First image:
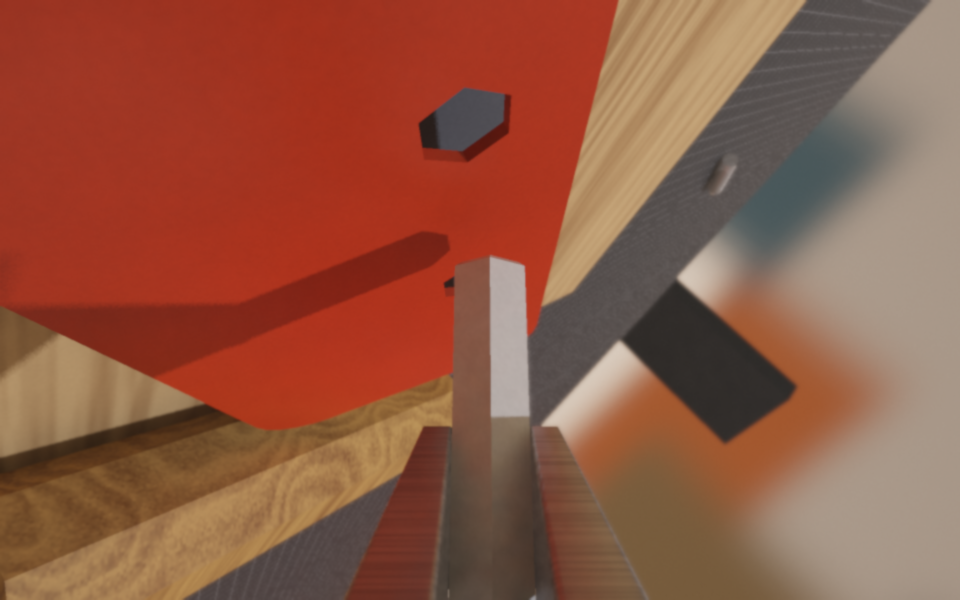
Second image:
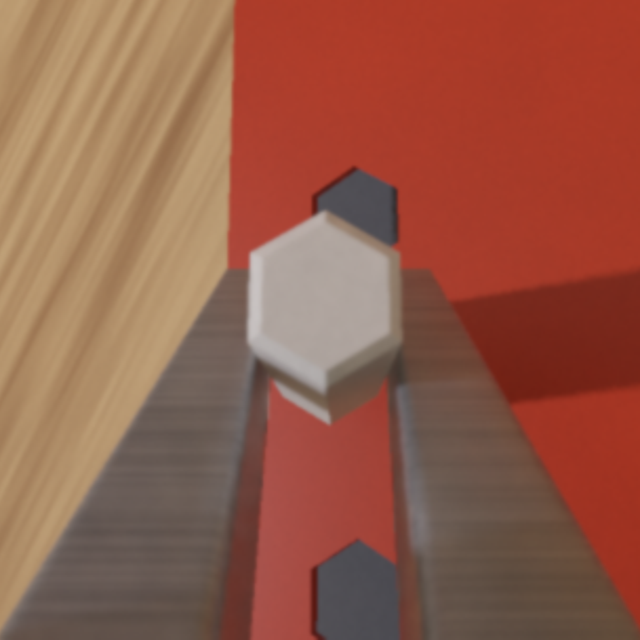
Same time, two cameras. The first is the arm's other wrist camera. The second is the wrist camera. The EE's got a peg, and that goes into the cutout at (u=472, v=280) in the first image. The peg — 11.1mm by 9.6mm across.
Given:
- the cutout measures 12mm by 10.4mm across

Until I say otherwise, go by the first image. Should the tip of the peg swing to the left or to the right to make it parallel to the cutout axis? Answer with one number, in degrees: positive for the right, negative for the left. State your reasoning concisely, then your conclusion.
Tip at (489, 269)
30 mm back along its center line: (490, 491)
If it were straight, that would be at (578, 474)
The difference has a component of 87.7 px to the left
At about 8.15 px/mm, that's 87.7 / 8.15 = 10.8 mm
Its back end leans asin(10.8 / 30) = 21° that way, so its tip points to the right
Answer: -21
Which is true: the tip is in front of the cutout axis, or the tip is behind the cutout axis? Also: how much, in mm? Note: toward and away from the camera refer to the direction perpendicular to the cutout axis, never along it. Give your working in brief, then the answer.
The first image: tip at (489, 269), cutout at (472, 280)
The second image: tip at (330, 368), cutout at (354, 217)
Let g be the gap along the axis, d the offset away from the first image's camera, and s the offset to the right in the first image
s ≈ 3.1 mm
In the first image it looks -0.5 mm out along the axis: 0.91 g + 0.4 d - 0.01 s = -0.5
In the second image it looks 14.9 mm across the axis (down is positive): -0.79 d + 0.61 s = 14.9
Solving: g = 6.7 mm, d = -16.5 mm
Answer: in front, 16.5 mm
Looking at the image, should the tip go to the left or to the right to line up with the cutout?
left
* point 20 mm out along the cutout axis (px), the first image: (516, 384)
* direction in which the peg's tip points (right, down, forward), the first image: [0.00, -0.93, 0.37]
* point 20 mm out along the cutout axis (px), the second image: (283, 183)
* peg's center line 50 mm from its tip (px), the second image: (325, 295)
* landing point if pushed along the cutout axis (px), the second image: (352, 371)
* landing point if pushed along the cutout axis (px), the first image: (472, 231)
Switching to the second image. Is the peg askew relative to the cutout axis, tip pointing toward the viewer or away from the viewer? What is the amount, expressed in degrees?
away, 19 degrees
